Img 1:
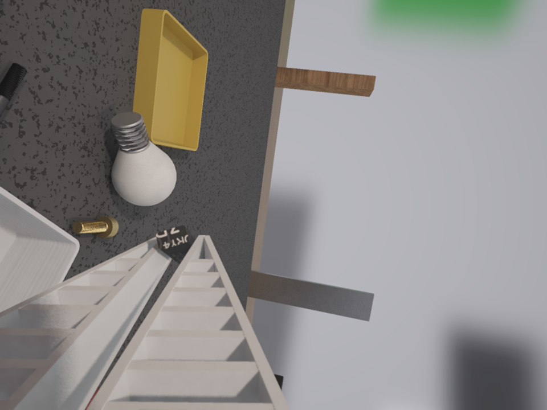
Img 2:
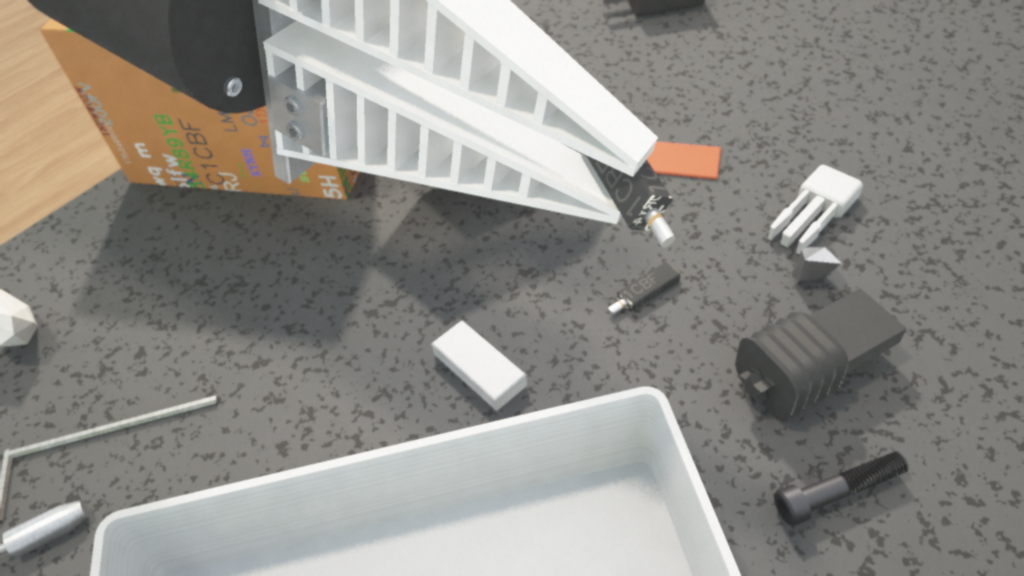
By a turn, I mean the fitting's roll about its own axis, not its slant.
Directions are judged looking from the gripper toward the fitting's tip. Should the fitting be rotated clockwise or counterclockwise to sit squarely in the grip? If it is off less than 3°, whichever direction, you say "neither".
Clockwise
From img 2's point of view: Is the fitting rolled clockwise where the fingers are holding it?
Yes
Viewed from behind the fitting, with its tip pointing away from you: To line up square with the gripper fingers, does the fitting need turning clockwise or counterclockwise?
Clockwise
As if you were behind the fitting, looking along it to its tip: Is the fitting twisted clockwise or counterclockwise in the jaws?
Counterclockwise
